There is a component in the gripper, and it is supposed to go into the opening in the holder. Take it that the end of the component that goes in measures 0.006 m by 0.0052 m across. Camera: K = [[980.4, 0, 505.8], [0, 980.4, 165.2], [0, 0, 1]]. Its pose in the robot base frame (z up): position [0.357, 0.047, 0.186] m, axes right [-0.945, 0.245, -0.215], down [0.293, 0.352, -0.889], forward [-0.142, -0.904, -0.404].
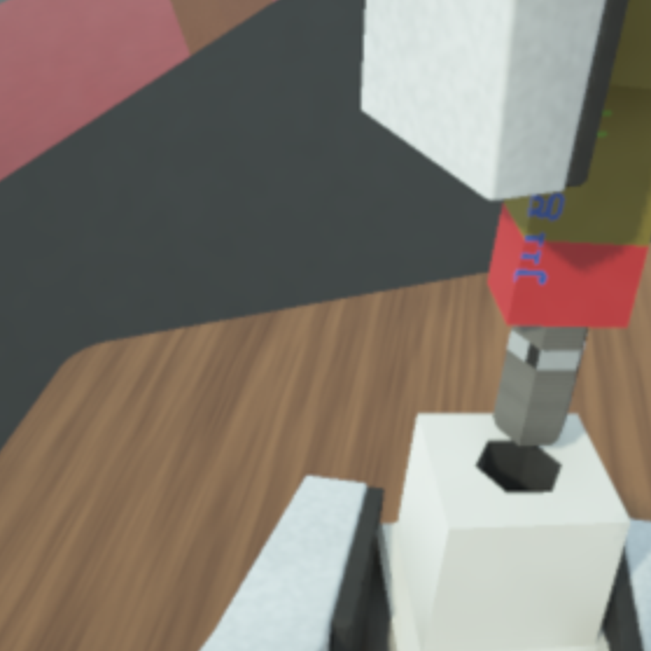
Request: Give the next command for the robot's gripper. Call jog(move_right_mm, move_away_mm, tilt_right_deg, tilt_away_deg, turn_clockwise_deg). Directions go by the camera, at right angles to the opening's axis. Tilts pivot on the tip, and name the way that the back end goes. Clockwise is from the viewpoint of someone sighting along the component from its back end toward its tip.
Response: jog(0.0, -2.6, 0, 0, 0)
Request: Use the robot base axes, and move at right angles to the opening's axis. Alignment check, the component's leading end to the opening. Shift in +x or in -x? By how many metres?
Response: 0.0010 m +x
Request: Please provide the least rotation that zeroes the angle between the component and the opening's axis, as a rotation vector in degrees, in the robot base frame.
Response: [0, 0, 0]
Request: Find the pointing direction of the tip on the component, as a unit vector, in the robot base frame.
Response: [0.39, -0.05, -0.92]
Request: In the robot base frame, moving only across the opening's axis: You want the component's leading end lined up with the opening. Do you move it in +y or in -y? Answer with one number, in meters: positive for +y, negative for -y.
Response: 0.0024
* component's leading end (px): (527, 427)
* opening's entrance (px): (519, 465)
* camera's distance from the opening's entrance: 7.6 cm
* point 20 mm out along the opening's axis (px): (575, 224)
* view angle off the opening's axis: 53°
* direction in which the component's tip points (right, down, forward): [-0.18, 0.92, 0.36]
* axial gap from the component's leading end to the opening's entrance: 0.0016 m
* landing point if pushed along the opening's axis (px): (524, 444)
